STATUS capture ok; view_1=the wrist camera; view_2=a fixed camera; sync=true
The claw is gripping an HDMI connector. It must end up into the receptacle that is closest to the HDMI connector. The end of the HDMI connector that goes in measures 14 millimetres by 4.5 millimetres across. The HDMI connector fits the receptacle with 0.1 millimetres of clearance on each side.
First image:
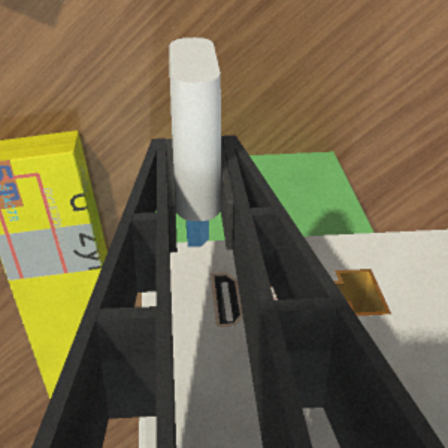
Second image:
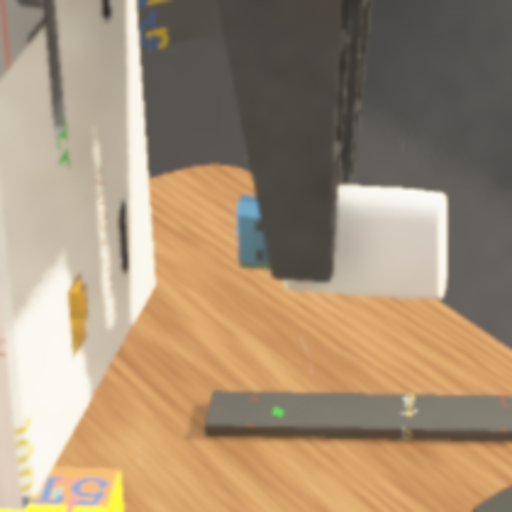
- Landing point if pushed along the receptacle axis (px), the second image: (133, 227)
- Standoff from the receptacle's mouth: 21 mm
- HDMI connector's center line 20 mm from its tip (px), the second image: (344, 240)
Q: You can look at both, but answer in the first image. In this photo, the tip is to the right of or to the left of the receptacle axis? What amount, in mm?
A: 7 mm left
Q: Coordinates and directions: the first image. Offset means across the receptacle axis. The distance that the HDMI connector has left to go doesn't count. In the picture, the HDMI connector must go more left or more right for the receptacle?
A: More right
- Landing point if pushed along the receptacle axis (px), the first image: (198, 297)
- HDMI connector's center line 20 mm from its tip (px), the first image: (195, 144)
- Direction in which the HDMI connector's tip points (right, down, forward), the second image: [-0.97, -0.07, 0.24]
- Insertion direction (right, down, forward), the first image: [0.03, 0.89, 0.45]
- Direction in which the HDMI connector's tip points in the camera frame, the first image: [0.03, 0.89, 0.45]
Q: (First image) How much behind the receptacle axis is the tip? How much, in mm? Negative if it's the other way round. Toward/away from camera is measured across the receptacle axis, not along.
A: 0
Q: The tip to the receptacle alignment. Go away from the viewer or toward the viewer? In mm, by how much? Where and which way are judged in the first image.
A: 0 mm
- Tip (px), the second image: (239, 233)
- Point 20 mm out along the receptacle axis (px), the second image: (227, 245)
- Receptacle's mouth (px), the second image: (123, 238)
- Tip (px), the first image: (196, 224)
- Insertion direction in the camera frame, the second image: [-0.97, -0.07, 0.24]
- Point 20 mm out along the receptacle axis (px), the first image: (227, 228)
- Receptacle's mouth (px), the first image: (227, 298)
